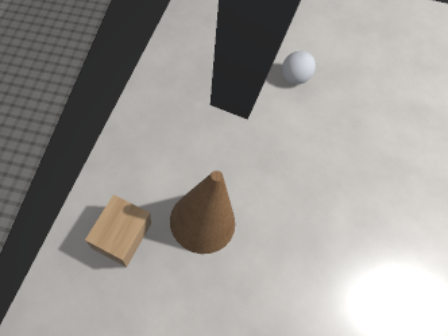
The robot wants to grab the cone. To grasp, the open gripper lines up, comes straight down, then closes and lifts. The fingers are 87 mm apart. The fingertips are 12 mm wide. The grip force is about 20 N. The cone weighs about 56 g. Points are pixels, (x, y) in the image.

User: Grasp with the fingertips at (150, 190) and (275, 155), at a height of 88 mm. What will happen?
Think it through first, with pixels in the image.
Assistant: Way in: clear.
The fingers overlap it by 5 mm from their tips.
Width at the pads: 9 mm
Once gripped, the pads press on it about 15° from head-on.
Weight: about 56 g
Center of mass: (205, 211), 2 mm horizontally from the middle of where it's gripped
The pads can hold that.
Answer: It's held firmly, and lifts cleanly.
